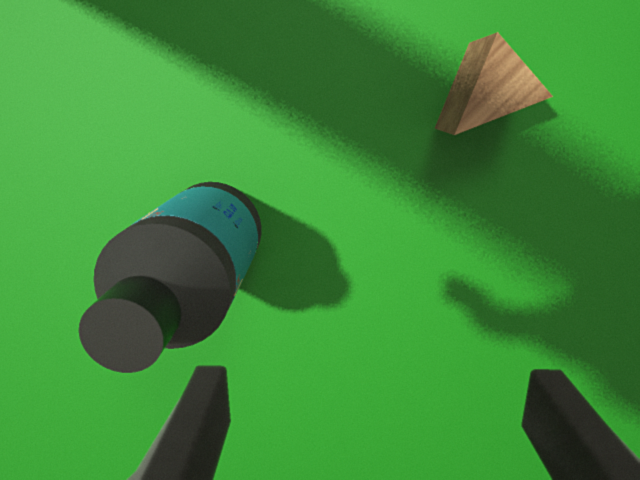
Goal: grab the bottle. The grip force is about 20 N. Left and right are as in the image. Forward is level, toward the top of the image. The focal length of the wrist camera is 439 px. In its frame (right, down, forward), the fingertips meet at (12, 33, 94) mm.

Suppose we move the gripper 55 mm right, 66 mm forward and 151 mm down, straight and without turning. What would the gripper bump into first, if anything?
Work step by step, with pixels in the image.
Path of the gripper's tip: (375, 396) to (464, 84)
Height above the table: 172 mm to 20 mm
After 150 mm, a finger hits the triangular block at (543, 100).
Answer: The triangular block

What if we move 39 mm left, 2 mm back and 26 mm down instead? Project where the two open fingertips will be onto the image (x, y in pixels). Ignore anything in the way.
(110, 337) and (339, 339)

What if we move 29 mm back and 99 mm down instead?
(281, 305) and (422, 306)

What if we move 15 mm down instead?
(242, 354) and (498, 357)
